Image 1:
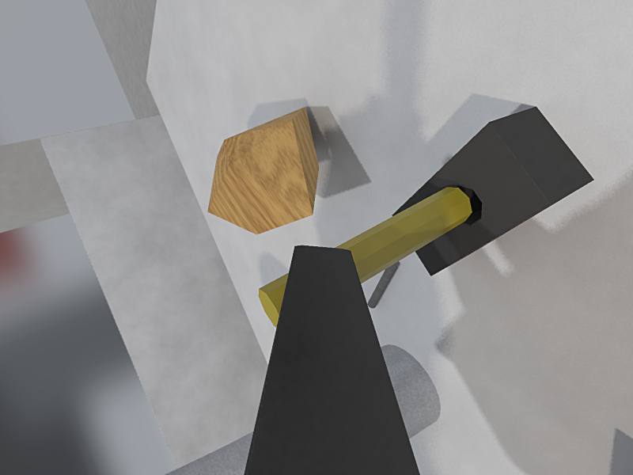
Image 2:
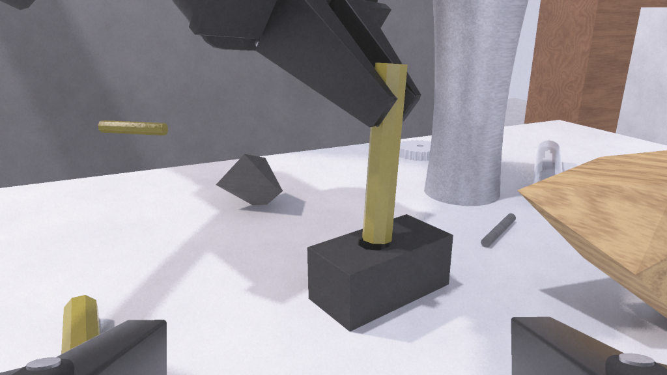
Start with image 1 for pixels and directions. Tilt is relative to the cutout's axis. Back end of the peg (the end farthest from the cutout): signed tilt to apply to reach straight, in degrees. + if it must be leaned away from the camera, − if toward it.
-5.8°
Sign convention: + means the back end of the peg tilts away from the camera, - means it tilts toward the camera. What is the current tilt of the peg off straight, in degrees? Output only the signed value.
+5.8
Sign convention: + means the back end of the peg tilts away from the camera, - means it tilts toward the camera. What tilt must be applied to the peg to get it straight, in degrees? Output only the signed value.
-5.8
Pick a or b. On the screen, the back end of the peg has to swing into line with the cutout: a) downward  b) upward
b
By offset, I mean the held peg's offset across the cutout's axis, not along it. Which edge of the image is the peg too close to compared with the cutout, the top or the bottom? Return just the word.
top
